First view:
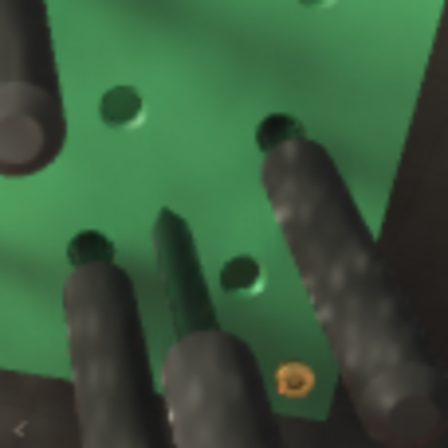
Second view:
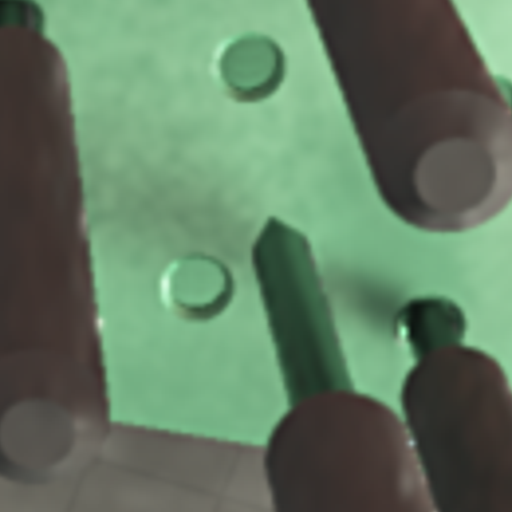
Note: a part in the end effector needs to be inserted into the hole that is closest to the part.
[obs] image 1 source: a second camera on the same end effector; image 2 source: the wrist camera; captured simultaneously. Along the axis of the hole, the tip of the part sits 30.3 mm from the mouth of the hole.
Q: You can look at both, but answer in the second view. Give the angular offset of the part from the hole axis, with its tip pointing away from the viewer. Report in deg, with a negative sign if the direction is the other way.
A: +1
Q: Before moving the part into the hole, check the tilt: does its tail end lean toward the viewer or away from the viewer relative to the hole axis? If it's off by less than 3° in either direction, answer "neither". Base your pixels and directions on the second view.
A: neither
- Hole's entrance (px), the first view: [123, 108]
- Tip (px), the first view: [164, 209]
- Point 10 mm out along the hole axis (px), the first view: [131, 138]
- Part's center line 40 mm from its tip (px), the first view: [217, 402]
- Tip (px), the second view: [271, 220]
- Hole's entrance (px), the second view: [248, 67]
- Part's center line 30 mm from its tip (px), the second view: [327, 418]
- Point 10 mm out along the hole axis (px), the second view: [262, 113]
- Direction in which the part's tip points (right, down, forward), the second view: [0.00, -0.31, 0.95]
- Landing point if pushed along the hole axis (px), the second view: [229, 66]
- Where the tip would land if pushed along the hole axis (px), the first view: [136, 109]
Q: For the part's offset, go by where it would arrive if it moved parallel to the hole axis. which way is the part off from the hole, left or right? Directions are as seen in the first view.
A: right
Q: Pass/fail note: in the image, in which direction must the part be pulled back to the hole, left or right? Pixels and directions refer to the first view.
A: Left
